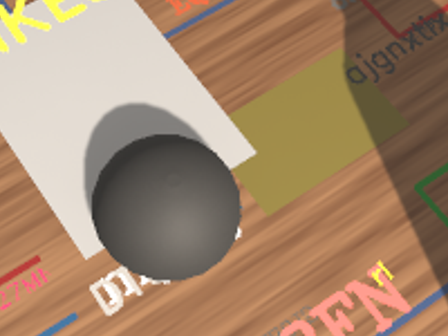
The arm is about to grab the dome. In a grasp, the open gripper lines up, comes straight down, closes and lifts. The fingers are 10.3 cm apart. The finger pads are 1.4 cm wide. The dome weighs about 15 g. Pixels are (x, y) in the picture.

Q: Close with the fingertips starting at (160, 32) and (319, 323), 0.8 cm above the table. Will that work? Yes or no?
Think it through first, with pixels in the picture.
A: Way in: clear.
The fingers overlap it by 0.8 cm from their tips.
They only catch its edge, so the first finger pushes it aside.
Answer: No
